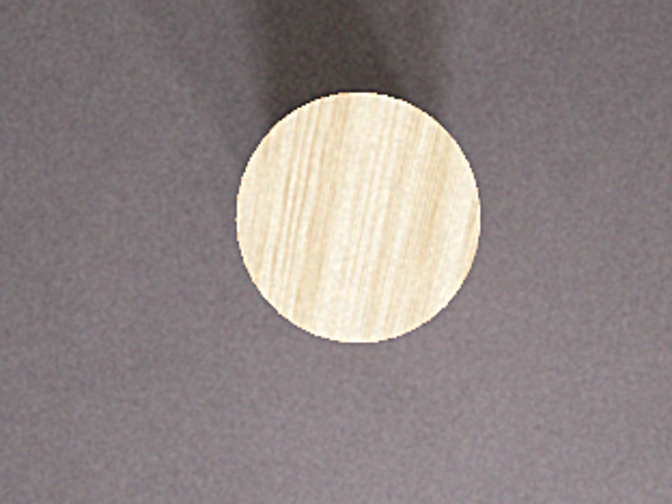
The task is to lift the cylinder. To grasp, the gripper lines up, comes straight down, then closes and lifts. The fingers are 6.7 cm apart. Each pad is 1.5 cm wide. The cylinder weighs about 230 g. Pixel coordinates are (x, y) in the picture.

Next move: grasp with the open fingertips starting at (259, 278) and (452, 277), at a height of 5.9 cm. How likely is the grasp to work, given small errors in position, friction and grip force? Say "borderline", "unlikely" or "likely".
borderline
